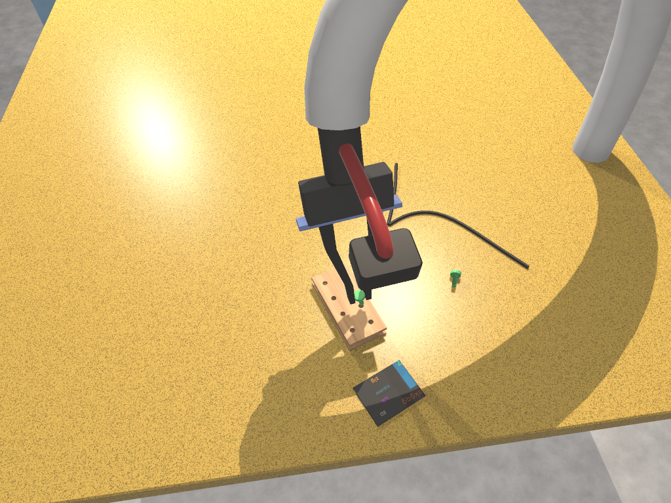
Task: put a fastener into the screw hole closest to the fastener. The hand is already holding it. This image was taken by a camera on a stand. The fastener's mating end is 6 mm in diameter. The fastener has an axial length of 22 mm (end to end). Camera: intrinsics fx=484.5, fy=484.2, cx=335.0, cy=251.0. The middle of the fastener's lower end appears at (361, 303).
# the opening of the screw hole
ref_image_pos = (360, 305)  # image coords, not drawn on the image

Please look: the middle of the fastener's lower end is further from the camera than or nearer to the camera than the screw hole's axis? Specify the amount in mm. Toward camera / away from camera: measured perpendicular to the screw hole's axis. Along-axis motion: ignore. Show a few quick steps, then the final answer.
Tip at (361, 303), screw hole at (360, 305)
Gap along the axis ≈ 8.6 mm
Pushed straight in, it lands at (361, 307)
Its miss has a component of 1.4 px nearer to the camera
Scale that way ≈ 0.68 px/mm
Offset = 1.4 / 0.68 = 2.1 mm
=> 2.1 mm nearer

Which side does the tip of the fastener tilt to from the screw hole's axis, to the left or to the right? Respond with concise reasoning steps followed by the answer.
Tip at (361, 303)
20 mm back along its center line: (359, 295)
If it were straight, that would be at (362, 295)
The difference has a component of 2.9 px to the left
At about 0.82 px/mm, that's 2.9 / 0.82 = 3.5 mm
Its back end leans asin(3.5 / 20) = 10° that way, so its tip points to the right
=> right
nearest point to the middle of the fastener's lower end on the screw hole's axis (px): (361, 302)
